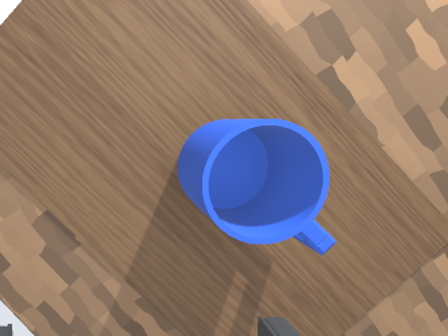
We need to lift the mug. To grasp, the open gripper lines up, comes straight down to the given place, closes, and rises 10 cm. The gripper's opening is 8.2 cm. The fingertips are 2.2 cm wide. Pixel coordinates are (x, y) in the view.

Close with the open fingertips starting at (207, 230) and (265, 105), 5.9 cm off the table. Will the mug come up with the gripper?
Yes.
